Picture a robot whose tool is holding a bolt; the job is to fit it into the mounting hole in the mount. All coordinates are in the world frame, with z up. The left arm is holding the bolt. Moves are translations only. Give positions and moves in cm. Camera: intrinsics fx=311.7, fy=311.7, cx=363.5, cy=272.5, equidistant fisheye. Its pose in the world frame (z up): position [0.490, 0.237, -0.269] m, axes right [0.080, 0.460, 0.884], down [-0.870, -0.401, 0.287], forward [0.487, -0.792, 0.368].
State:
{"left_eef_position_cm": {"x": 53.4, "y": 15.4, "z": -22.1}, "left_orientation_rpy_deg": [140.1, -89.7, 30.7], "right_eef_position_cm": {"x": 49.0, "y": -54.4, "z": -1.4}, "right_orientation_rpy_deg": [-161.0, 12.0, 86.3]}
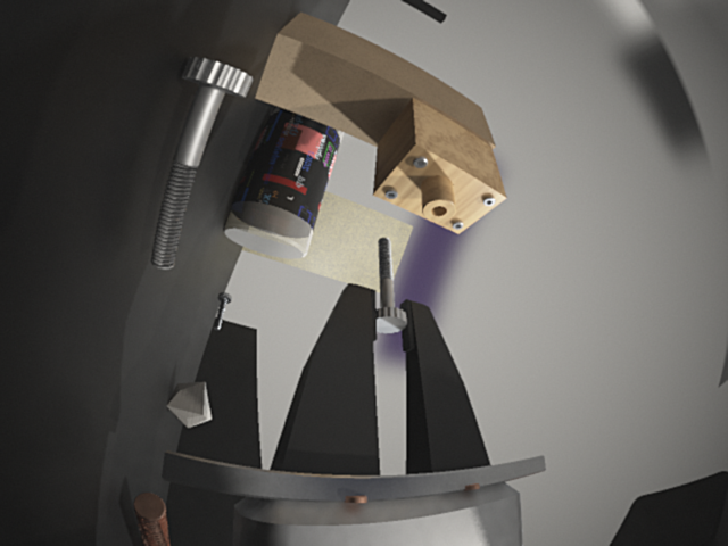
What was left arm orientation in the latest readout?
[140.1, -89.7, 30.7]

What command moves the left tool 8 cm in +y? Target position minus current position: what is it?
{"x": 0.0, "y": 8.0, "z": 0.0}
